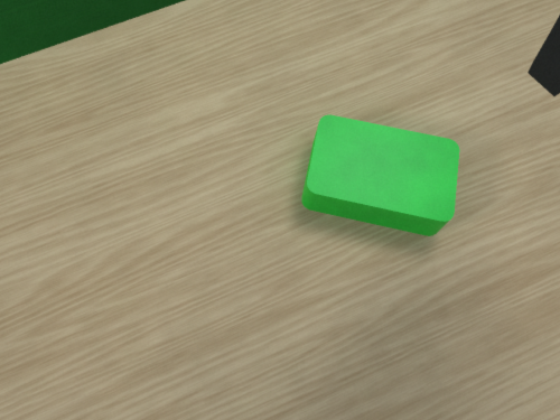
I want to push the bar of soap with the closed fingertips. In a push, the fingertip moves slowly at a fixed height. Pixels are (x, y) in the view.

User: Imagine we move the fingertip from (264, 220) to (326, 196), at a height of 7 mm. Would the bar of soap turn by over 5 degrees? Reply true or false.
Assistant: false
